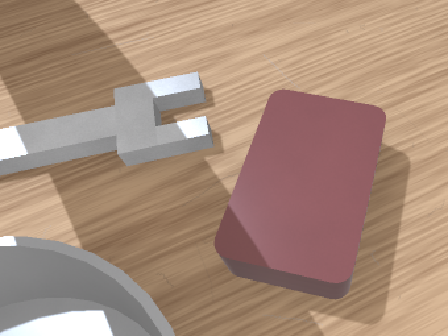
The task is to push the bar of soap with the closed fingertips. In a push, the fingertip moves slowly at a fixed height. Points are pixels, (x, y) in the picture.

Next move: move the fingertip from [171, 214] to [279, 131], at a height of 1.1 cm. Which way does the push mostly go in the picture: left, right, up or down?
right

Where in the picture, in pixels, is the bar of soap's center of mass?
[307, 188]

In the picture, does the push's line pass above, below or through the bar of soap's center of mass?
Above it

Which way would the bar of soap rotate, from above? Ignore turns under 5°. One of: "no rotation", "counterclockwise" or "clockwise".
clockwise
